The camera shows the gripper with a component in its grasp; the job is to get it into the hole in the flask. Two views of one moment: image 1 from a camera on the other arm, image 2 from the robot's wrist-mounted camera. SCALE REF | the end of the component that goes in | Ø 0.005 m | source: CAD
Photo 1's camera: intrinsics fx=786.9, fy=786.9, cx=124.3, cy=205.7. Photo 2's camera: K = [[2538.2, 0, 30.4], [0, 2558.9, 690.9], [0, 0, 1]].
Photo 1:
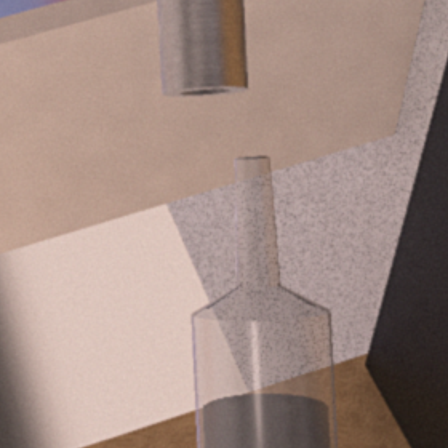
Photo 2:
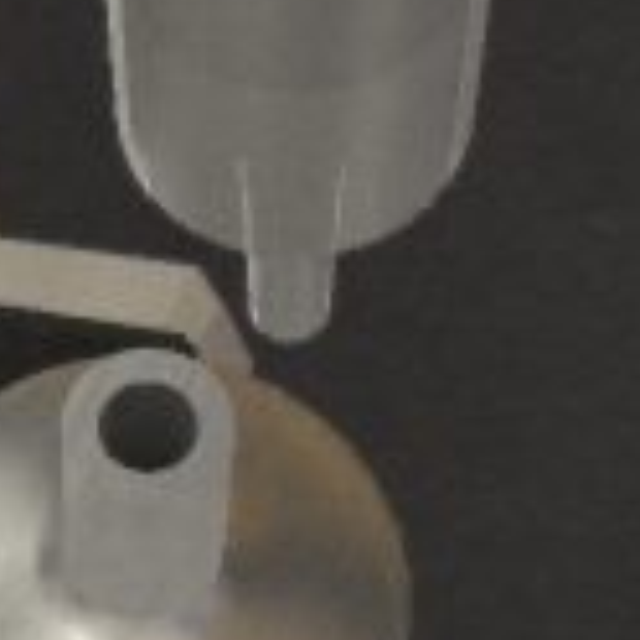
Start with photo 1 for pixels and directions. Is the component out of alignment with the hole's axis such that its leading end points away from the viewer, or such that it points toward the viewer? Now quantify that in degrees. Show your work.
If it were straight, the component would be seen about 89° from end-on
It's seen about 86° from end-on
Its back end leans 89 - 86 = 3° toward the viewer, so its leading end points away from the viewer
Answer: 3° away
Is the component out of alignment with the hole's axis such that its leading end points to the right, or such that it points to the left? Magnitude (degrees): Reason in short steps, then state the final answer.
Leading end at (252, 157)
30 mm back along its center line: (265, 421)
If it were straight, that would be at (265, 417)
The difference has a component of 0.3 px to the left
At about 8.85 px/mm, that's 0.3 / 8.85 = 0.0 mm
Its back end leans asin(0.0 / 30) = 0° that way
Answer: 0°
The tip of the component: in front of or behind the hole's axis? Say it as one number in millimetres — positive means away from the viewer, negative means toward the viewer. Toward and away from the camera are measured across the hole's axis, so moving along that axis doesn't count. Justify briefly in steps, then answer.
Photo 1: leading end at (252, 157), hole at (204, 92)
Photo 2: leading end at (289, 307), hole at (147, 426)
Let g be the gap along the axis, d the offset away from photo 1's camera, and s the offset to the right in photo 1
s ≈ 4.8 mm
In photo 1 it looks 7.8 mm out along the axis: 0.99 g + 0.1 d = 7.8
In photo 2 it looks 6.9 mm across the axis (right is positive): 0.97 d + 0.24 s = 6.9
Solving: g = 7.3 mm, d = 5.9 mm
Answer: 5.9
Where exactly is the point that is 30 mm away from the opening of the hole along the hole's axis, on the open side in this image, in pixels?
(219, 369)
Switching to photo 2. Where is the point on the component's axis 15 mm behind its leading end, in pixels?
(293, 136)
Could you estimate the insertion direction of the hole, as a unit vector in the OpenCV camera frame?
[0.03, 0.36, 0.93]
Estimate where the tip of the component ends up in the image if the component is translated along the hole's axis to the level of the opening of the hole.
(280, 375)
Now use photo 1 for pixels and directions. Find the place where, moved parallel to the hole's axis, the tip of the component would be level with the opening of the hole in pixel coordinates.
(249, 94)
